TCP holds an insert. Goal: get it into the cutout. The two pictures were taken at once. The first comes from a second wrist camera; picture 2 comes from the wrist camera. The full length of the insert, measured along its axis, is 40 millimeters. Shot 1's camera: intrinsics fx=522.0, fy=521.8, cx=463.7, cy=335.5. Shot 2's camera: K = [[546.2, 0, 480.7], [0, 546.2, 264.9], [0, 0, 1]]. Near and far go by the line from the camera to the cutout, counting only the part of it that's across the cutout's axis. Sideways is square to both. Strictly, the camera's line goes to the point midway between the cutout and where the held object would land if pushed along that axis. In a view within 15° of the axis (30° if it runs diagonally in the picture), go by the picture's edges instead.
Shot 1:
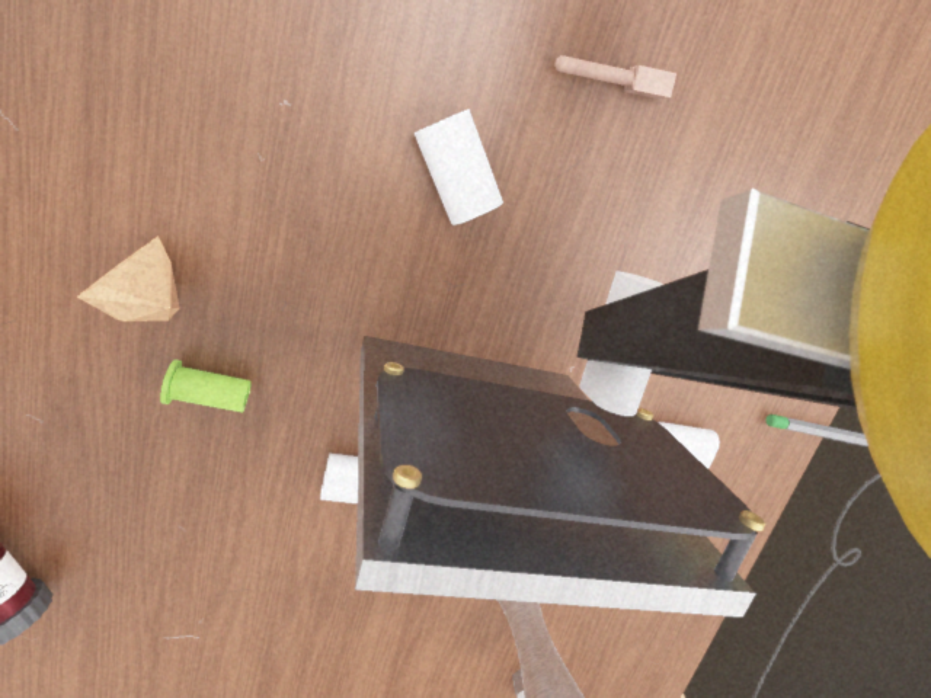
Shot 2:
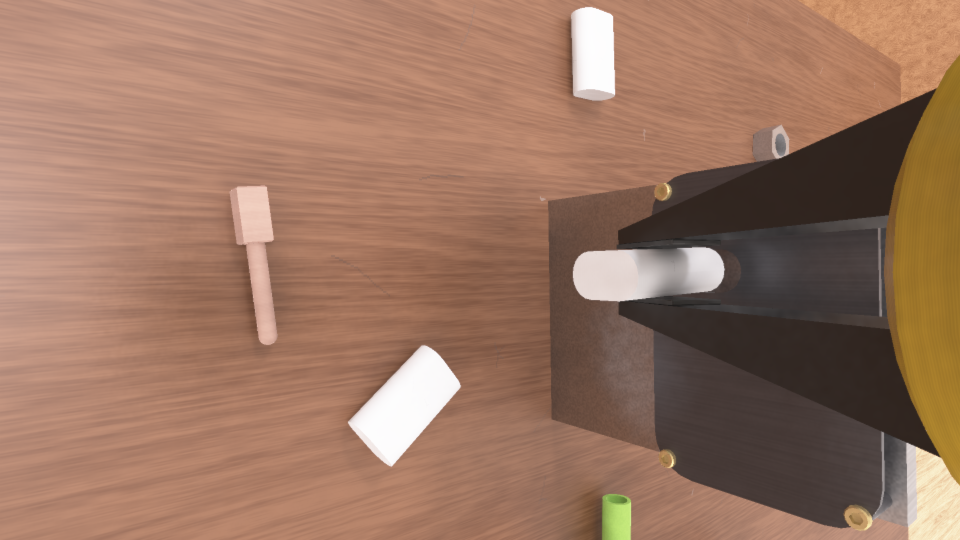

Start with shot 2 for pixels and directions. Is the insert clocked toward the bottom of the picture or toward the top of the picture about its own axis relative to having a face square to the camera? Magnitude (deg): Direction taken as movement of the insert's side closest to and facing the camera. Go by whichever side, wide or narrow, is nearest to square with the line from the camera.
down, 3°

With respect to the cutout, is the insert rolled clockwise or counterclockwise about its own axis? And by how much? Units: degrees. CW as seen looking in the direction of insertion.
0°

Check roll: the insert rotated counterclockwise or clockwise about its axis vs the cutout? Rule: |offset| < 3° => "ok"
ok

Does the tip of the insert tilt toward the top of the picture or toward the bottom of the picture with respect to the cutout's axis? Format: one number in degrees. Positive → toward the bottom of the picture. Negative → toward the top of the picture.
-1

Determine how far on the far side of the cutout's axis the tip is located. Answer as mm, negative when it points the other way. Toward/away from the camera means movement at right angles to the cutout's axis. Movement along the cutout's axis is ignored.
-0.7

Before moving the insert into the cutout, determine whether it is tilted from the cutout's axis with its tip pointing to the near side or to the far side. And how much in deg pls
near side, 2°
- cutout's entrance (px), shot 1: (592, 425)
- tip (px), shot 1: (606, 398)
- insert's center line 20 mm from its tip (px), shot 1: (625, 341)
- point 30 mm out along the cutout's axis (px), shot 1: (625, 343)
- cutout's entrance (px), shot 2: (705, 271)
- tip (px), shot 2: (689, 269)
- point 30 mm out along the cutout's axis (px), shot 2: (650, 272)
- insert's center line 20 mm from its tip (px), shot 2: (649, 272)
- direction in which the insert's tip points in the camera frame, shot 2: [0.82, -0.04, 0.57]
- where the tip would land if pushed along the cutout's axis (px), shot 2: (707, 269)
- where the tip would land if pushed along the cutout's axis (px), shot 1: (595, 426)

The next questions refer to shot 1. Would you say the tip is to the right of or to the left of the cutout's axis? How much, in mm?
right, 0.9 mm

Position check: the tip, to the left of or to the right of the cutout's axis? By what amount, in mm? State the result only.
right, 0.9 mm
